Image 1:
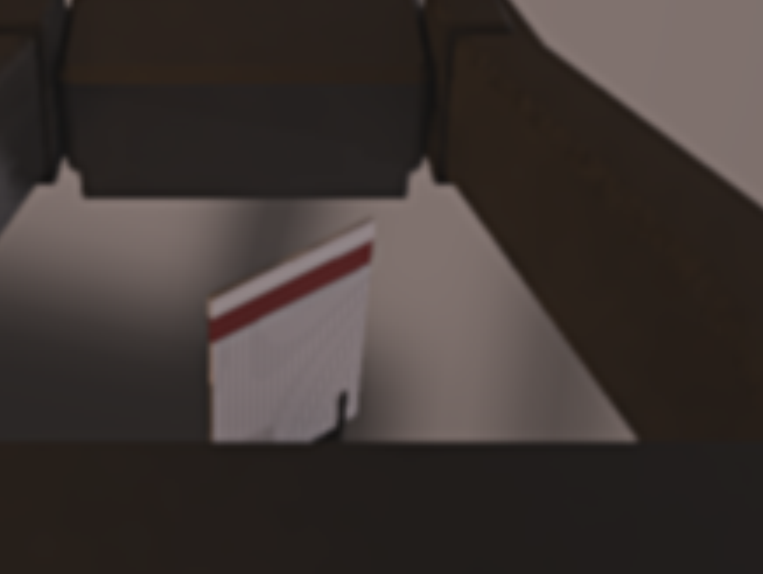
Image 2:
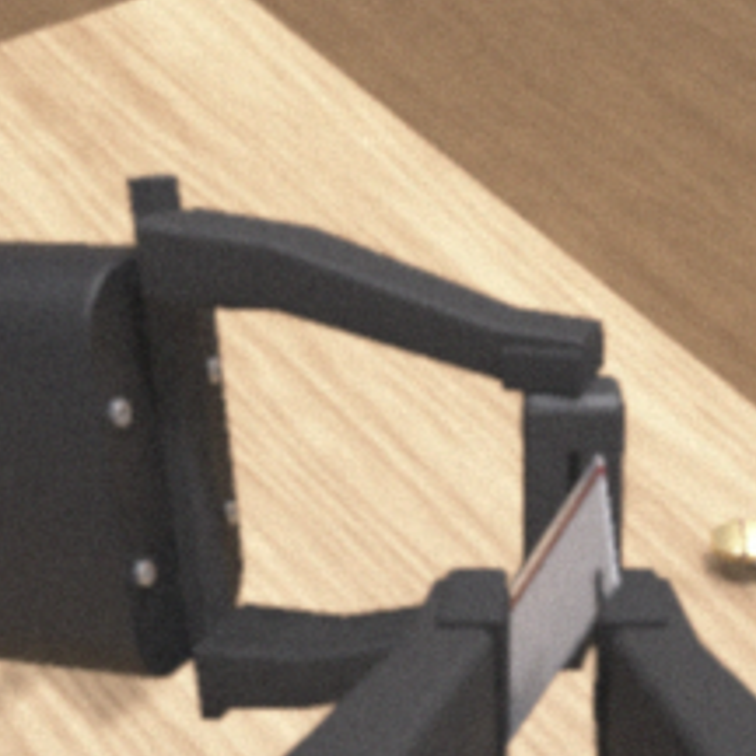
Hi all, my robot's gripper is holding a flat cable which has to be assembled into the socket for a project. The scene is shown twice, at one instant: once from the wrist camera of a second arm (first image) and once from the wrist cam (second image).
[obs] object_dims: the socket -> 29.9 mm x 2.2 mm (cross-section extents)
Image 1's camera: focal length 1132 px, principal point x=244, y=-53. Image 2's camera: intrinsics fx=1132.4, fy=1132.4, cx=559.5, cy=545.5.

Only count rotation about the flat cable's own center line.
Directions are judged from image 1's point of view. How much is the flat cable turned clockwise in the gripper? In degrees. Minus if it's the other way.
-31

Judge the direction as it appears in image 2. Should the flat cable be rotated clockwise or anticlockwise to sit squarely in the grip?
anticlockwise

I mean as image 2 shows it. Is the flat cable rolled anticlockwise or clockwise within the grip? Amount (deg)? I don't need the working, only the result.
clockwise, 31 degrees
